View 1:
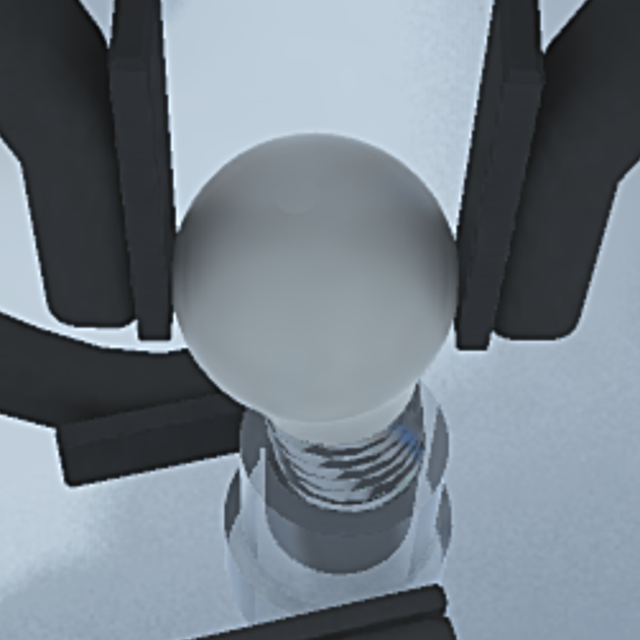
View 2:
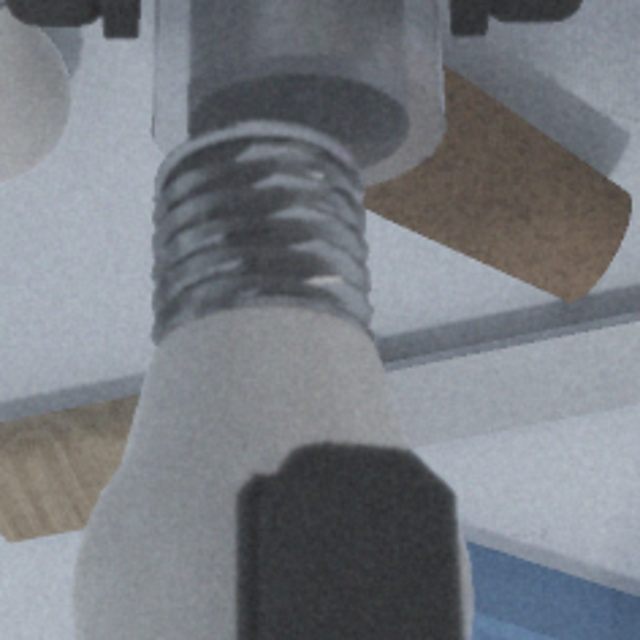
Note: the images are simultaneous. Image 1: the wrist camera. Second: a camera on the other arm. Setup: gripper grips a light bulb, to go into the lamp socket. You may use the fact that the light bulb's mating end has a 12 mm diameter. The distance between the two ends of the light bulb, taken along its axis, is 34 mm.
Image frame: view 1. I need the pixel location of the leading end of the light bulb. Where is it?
(352, 447)
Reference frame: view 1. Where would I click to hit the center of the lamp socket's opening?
(344, 440)
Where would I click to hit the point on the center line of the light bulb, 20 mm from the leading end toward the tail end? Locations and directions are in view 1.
(323, 314)
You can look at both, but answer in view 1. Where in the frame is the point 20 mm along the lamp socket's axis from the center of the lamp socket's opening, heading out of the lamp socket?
(355, 306)
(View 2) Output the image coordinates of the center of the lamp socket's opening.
(298, 129)
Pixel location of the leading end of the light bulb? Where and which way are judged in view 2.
(257, 178)
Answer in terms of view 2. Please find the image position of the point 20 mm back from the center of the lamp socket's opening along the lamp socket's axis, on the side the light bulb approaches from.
(303, 471)
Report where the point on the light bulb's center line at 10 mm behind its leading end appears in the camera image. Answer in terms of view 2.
(263, 333)
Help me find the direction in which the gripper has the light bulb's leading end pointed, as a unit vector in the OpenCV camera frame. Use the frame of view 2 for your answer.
[-0.04, -0.77, 0.64]
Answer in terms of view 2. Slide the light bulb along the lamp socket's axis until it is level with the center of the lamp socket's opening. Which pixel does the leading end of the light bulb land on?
(257, 128)
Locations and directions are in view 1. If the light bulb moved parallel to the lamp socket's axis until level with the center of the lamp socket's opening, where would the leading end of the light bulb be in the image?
(350, 465)
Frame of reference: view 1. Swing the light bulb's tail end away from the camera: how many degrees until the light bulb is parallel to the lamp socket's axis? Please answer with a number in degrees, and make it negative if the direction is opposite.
1
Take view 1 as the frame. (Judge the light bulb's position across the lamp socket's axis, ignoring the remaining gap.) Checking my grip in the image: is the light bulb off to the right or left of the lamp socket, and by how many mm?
Right, 0.6 mm
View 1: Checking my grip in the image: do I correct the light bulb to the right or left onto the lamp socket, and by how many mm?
Left, 0.6 mm
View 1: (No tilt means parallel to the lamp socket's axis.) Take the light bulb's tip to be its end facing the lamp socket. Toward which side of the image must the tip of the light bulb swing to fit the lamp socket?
Left
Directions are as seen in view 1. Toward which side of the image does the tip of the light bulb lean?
Right
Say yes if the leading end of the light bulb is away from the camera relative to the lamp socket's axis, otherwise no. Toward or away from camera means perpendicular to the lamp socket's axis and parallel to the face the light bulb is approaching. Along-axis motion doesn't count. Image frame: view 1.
no
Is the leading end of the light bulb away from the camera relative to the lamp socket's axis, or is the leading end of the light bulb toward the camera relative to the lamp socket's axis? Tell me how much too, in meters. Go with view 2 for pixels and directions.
0.0001 m toward
